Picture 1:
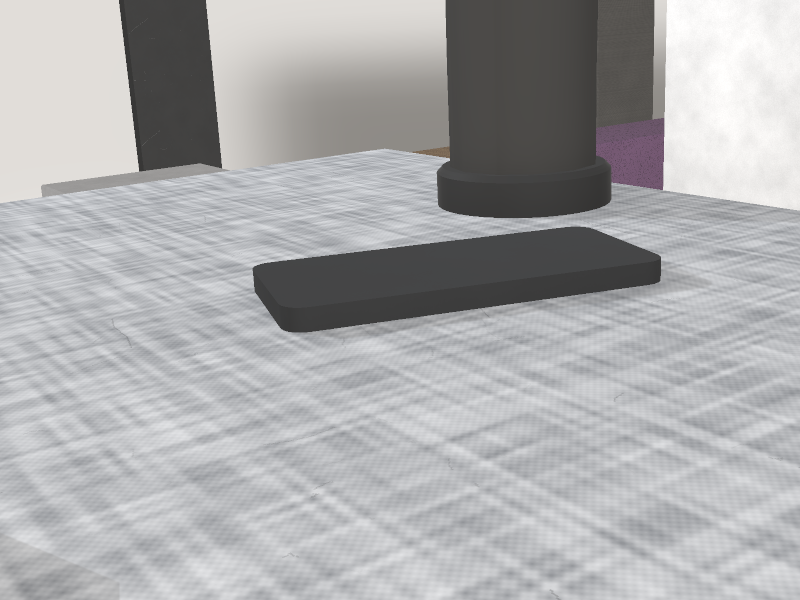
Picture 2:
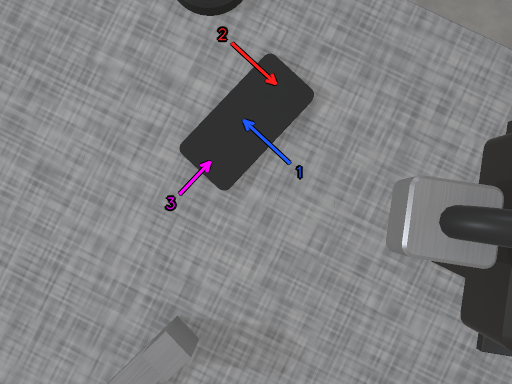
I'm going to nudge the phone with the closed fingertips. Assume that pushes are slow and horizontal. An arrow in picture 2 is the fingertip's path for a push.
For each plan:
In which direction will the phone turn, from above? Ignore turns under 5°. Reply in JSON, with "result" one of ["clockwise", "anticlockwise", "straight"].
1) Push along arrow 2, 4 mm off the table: {"result": "clockwise"}
